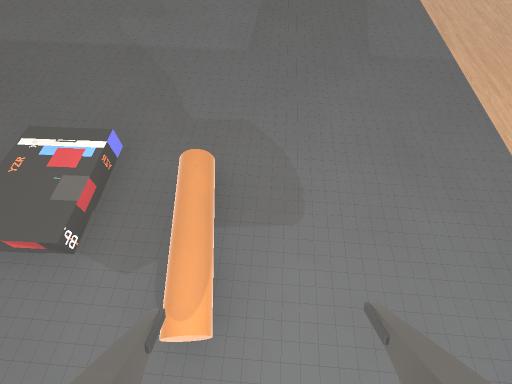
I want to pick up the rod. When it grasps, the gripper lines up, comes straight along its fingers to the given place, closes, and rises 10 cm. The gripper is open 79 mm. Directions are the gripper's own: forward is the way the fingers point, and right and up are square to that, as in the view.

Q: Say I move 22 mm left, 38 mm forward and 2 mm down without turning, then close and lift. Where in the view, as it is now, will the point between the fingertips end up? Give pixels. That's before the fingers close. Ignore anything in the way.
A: (220, 264)

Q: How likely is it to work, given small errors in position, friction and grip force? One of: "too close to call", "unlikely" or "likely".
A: too close to call

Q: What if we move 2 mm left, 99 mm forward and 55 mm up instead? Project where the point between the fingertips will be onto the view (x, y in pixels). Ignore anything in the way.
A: (254, 143)

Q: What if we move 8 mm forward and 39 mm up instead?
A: (263, 211)

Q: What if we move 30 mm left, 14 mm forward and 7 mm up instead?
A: (195, 275)

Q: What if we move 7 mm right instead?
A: (283, 308)
